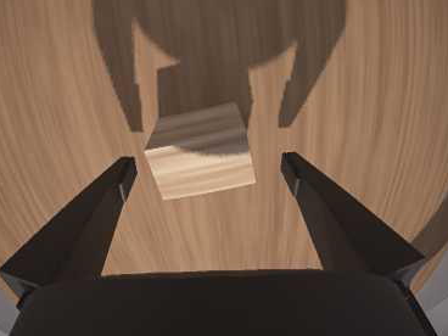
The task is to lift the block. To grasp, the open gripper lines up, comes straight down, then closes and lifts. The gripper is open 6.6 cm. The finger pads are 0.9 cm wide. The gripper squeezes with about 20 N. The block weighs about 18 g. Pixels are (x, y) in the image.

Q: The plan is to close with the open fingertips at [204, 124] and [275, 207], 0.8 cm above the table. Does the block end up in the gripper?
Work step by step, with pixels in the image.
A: Way in: a finger hits the block at [193, 154].
Answer: No.
